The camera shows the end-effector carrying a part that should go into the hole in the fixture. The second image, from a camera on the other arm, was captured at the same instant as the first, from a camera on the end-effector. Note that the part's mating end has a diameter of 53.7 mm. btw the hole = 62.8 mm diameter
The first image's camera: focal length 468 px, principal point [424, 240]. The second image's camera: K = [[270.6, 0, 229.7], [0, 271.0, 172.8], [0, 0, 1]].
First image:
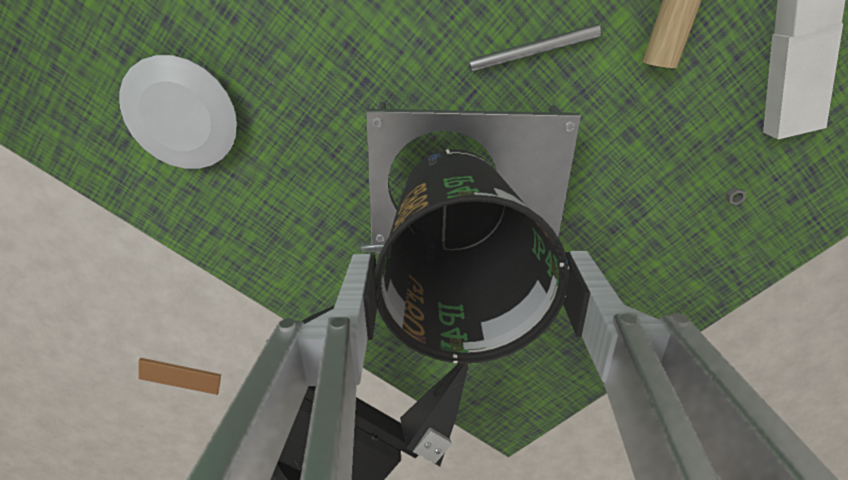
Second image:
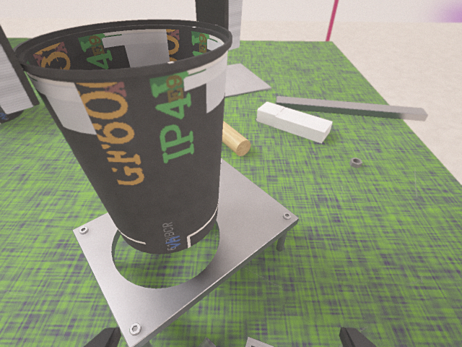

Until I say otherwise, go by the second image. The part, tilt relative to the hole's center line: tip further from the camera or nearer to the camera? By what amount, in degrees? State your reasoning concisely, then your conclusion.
Tip at [169, 212]
50 mm back along its center line: [152, 134]
If it were straight, that would be at [153, 137]
The difference has a component of 3.4 px further from the camera
At about 1.25 px/mm, that's 3.4 / 1.25 = 2.7 mm
Its back end leans asin(2.7 / 50) = 3° that way, so its tip points nearer to the camera
=> 3° nearer
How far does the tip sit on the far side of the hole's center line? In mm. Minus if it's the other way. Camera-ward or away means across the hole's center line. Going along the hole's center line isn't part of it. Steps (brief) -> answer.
The second image: tip at [169, 212], hole at [167, 236]
The first image: tip at [452, 198], hole at [442, 184]
Let g be the gap along the axis, d the offset away from the second image's camera, and s the offset to the right in the second image
s ≈ 4.3 mm
In the second image it looks 12.1 mm out along the axis: 0.6 g + 0.8 d - 0.02 s = 12.1
In the first image it looks 7.7 mm out along the axis: 0.39 g - 0.81 d + 0.43 s = 7.7
Solving: g = 18.2 mm, d = 1.6 mm
=> 1.6
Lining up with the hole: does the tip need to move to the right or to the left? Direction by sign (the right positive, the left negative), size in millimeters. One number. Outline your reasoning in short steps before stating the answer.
Tip at [169, 212], hole at [167, 236]
Gap along the axis ≈ 18.1 mm
Pushed straight in, it lands at [173, 232]
Its miss has a component of 7.5 px to the right
Scale that way ≈ 1.73 px/mm
Offset = 7.5 / 1.73 = 4.3 mm
=> -4.3
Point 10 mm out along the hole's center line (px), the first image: [443, 191]
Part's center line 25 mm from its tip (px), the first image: [456, 217]
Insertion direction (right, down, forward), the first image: [0.00, -0.50, 0.87]
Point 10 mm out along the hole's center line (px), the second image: [164, 226]
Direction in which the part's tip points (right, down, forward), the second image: [0.01, 0.78, 0.62]
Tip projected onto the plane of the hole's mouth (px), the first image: [450, 184]
